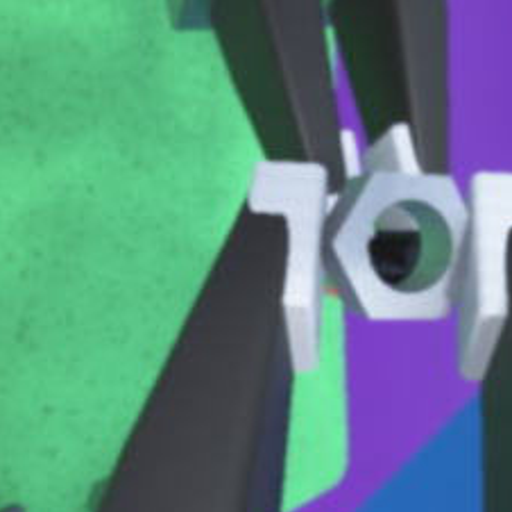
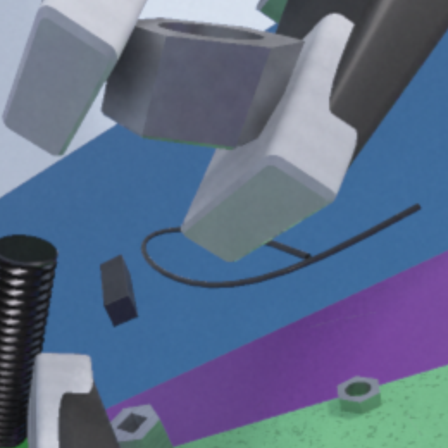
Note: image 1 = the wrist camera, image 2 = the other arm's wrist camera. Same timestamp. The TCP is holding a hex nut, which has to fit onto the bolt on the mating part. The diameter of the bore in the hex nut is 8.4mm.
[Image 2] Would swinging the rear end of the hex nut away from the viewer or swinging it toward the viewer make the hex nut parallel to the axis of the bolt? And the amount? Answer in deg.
0°
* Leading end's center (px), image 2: [182, 125]
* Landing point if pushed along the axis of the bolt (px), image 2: [139, 274]
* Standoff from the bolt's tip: 14.3 mm
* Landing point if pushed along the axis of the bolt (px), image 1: [336, 243]
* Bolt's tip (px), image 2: [25, 247]
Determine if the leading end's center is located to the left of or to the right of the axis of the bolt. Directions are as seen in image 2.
Right
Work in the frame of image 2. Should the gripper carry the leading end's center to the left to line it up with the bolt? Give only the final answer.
Yes
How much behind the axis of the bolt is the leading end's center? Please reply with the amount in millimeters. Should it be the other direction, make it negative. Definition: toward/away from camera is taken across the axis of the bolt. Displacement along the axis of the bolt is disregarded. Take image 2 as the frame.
-1.8
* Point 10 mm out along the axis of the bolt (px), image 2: [37, 152]
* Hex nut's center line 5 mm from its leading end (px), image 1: [403, 246]
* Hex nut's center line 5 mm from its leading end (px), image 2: [201, 57]
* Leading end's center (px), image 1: [382, 245]
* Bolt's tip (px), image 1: [434, 261]
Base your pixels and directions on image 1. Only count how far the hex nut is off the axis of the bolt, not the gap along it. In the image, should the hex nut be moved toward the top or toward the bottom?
Bottom
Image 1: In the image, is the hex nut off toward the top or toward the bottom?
Top
